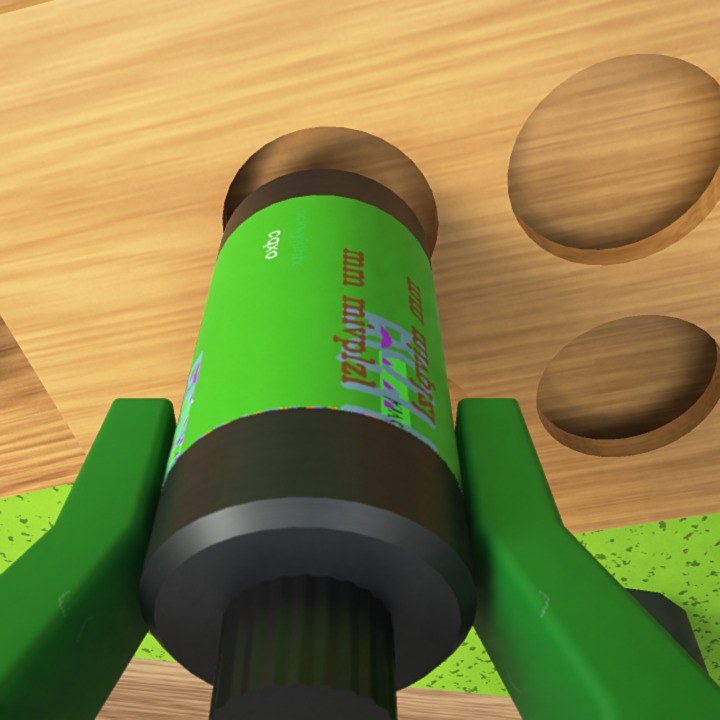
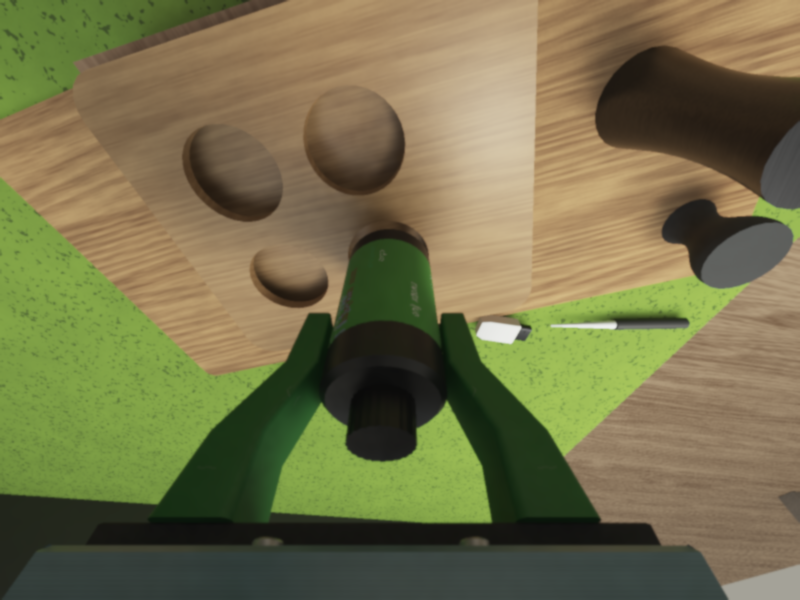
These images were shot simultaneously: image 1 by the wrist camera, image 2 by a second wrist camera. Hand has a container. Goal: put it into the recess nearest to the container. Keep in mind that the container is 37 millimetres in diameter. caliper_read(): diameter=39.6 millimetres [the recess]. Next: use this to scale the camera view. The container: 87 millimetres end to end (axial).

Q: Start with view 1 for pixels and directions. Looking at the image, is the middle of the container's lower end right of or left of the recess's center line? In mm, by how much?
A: left, 0.7 mm
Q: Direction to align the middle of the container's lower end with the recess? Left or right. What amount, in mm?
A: right, 0.7 mm
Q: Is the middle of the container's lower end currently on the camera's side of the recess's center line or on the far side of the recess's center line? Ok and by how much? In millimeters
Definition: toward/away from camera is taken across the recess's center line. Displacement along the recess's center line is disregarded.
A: far side, 1.9 mm
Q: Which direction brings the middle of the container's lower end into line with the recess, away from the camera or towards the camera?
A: towards
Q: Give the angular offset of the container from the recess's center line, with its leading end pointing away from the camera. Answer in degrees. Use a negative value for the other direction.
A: 0
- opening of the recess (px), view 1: (330, 229)
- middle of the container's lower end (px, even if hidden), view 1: (325, 259)
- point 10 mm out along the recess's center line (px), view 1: (329, 258)
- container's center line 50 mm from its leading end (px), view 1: (315, 460)
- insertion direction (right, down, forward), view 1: [0.00, -0.62, 0.78]
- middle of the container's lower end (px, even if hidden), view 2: (389, 263)
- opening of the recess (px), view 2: (388, 258)
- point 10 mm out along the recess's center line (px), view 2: (387, 269)
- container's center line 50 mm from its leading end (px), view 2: (386, 340)
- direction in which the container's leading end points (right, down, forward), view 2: [0.00, -0.62, 0.78]
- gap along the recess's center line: 7.4 mm
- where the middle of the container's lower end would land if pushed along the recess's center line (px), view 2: (390, 255)
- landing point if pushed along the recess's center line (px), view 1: (326, 238)
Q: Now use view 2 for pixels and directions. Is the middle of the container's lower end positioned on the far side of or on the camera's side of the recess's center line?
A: camera's side
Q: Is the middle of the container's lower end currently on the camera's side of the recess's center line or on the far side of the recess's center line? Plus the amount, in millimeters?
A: camera's side, 1.9 mm
